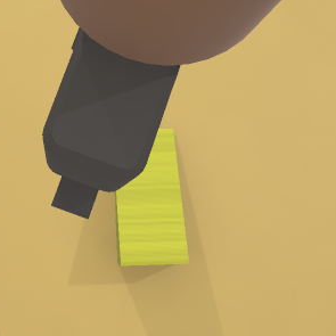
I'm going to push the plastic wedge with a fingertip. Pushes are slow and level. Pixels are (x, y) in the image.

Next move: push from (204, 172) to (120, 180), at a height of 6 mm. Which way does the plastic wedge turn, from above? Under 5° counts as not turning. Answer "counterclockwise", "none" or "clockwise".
counterclockwise

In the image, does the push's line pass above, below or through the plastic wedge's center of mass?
Above it

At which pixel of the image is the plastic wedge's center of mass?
(148, 212)

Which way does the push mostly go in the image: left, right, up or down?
left
